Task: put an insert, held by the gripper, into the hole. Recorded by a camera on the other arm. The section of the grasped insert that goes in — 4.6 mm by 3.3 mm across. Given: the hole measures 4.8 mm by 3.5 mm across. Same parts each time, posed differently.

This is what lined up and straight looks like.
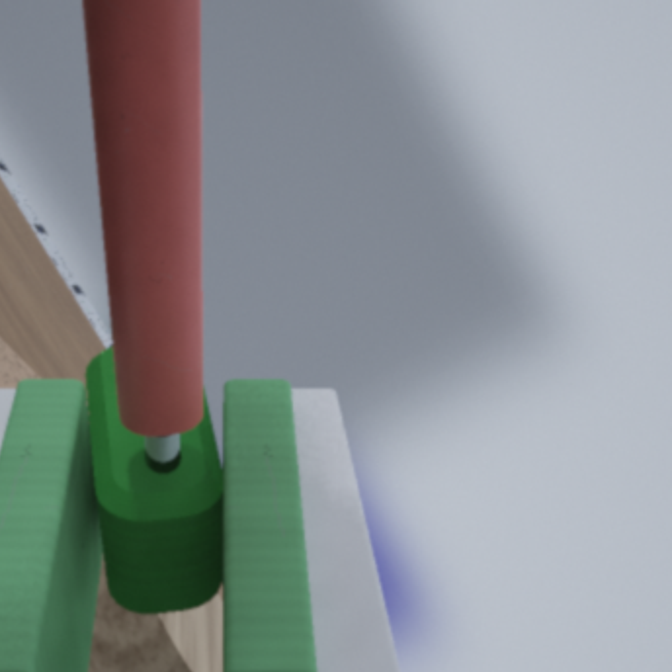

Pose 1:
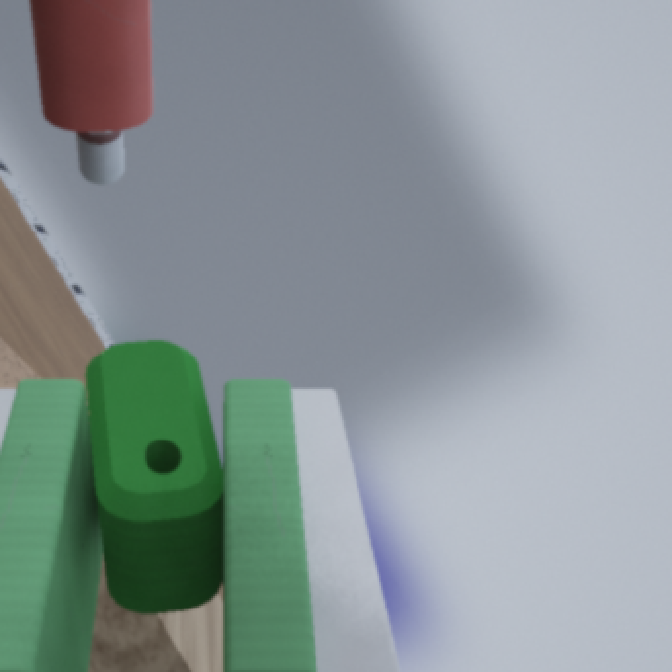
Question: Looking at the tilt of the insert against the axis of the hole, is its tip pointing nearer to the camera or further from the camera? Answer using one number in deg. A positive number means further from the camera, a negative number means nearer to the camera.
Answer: +1.8
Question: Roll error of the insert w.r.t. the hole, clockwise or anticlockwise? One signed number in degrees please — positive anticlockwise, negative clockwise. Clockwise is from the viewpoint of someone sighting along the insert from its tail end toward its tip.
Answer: +0.4
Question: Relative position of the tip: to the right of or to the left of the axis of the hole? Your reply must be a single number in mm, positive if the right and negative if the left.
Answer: -3.4
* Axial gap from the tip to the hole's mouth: 29.4 mm

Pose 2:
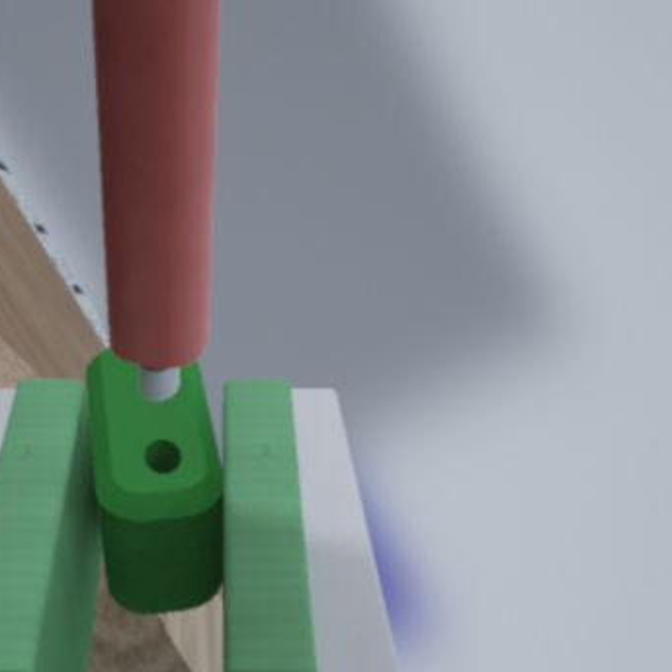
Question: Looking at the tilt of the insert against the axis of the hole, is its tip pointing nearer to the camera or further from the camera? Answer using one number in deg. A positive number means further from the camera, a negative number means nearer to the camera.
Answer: -1.3
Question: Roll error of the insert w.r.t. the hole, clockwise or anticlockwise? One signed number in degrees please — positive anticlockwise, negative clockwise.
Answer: -23.4
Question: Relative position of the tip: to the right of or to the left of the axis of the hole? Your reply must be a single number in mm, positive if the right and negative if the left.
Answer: 0.0
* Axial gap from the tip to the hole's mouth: 11.6 mm

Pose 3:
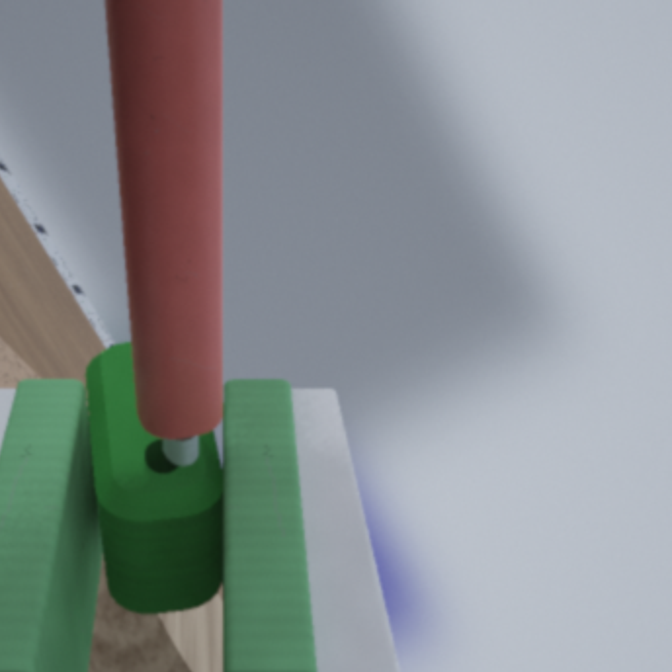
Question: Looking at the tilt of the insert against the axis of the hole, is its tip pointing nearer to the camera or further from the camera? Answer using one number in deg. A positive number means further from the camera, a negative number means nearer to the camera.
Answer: -2.8
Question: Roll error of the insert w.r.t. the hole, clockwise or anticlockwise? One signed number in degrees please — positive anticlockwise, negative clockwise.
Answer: +7.9
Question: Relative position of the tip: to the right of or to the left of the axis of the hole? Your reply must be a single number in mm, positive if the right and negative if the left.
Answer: +1.8
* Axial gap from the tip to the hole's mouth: 0.3 mm
